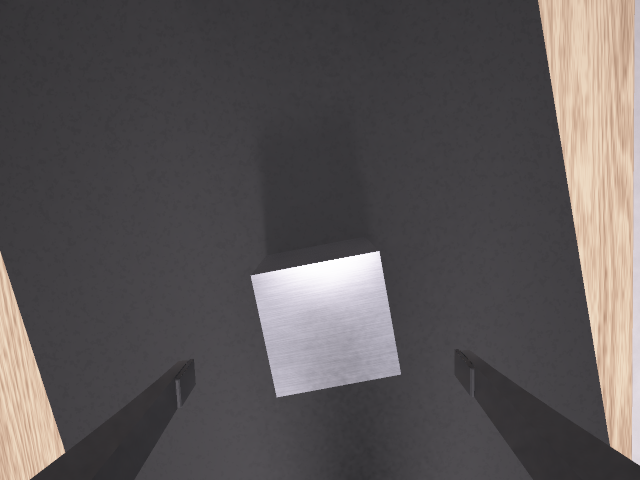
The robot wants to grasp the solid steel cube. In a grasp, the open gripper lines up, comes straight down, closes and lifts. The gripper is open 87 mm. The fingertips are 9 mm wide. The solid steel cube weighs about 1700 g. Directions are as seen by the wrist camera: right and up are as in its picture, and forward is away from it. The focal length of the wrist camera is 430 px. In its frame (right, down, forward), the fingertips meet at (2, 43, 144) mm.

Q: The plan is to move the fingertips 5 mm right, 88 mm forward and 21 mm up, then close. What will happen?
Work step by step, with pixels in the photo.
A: Open fingertips: (252, 282) and (413, 276)
Their height above the table: 29 mm
Way in: clear.
The fingers overlap it by 31 mm from their tips.
Width at the pads: 61 mm
Once gripped, the pads press on it about 5° from head-on.
Weight: about 1700 g
Center of mass: (325, 308), 16 mm horizontally from the middle of where it's gripped
That's more twist than the pads can resist.
Answer: It swings in the fingers, since they grip too far from its center of mass.
